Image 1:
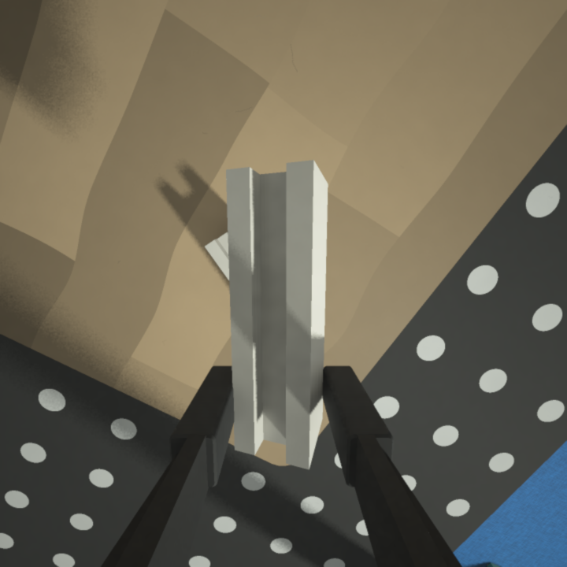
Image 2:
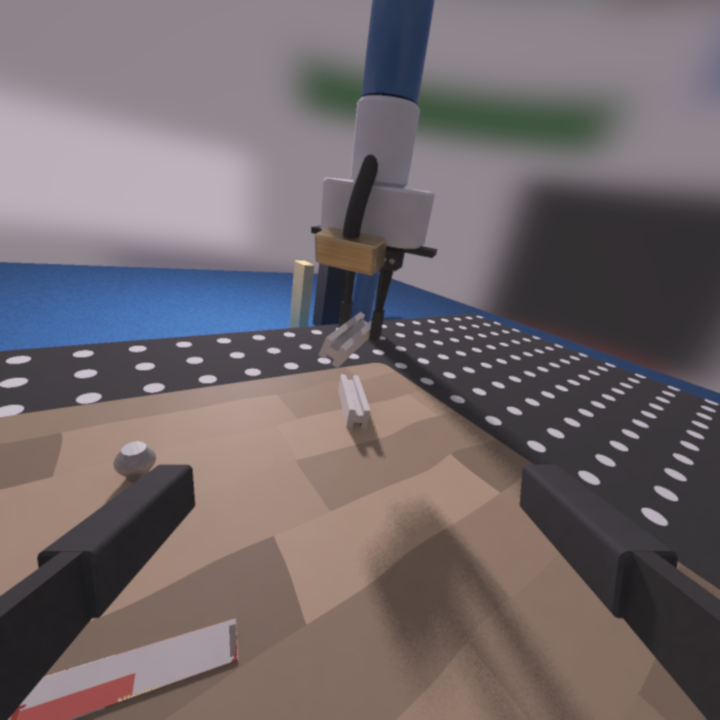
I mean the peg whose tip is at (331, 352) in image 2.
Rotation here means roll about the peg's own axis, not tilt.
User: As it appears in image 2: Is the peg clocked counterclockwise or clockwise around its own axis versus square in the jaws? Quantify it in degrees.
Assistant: clockwise, 18 degrees
